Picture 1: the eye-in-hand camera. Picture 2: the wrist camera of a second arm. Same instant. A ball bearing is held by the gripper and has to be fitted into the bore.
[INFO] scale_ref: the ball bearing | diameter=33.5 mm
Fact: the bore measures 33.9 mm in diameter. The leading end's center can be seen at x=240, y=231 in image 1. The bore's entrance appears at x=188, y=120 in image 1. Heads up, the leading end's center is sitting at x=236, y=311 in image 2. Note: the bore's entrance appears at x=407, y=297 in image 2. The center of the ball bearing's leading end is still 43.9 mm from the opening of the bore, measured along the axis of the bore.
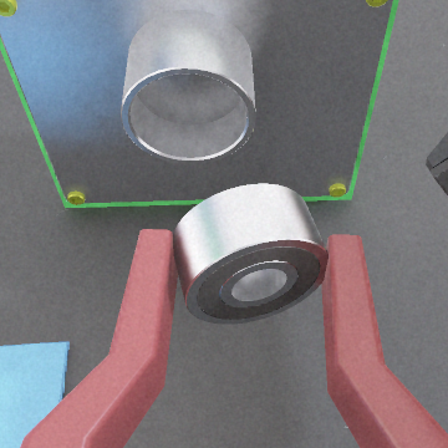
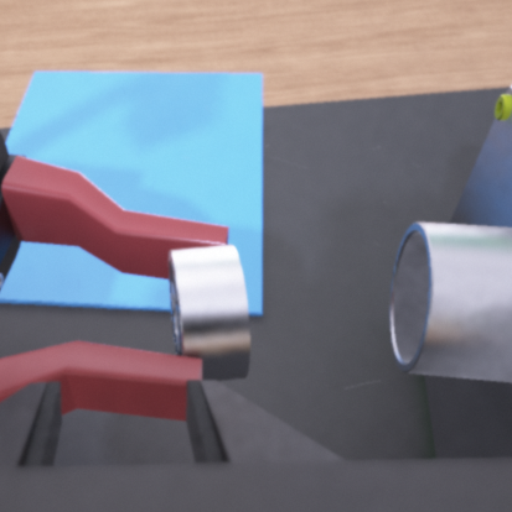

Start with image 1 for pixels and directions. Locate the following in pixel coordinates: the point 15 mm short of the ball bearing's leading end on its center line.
x=259, y=284
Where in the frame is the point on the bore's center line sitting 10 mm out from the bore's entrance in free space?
x=188, y=145
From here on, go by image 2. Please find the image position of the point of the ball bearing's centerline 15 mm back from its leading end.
x=176, y=317
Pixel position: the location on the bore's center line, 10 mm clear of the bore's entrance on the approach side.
x=368, y=294
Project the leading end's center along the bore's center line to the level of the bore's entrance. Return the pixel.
x=420, y=326
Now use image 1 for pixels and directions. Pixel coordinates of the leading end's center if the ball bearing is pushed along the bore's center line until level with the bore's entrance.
x=235, y=104
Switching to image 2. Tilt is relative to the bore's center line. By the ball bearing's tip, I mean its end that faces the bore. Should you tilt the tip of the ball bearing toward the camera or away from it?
toward
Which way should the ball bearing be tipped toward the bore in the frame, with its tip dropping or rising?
dropping
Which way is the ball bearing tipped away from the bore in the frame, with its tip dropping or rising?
rising
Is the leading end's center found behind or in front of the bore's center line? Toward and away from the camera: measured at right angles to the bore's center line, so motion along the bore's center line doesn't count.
In front
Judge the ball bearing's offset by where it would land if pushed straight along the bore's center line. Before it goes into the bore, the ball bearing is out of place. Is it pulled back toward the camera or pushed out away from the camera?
Pulled back
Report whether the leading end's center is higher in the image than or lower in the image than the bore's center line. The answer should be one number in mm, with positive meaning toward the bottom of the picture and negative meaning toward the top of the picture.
7.0
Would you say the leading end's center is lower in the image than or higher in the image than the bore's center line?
Lower
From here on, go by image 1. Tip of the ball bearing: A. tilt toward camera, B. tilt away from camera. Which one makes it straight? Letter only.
A
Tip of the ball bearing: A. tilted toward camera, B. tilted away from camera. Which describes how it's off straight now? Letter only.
B
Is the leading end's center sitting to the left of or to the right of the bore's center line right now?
Right
